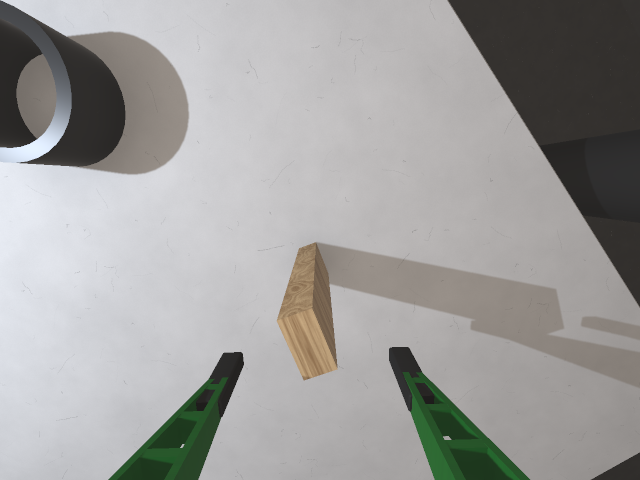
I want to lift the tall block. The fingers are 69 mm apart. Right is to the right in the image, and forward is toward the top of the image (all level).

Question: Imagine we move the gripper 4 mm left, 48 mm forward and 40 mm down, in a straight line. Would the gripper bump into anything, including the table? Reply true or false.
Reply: false
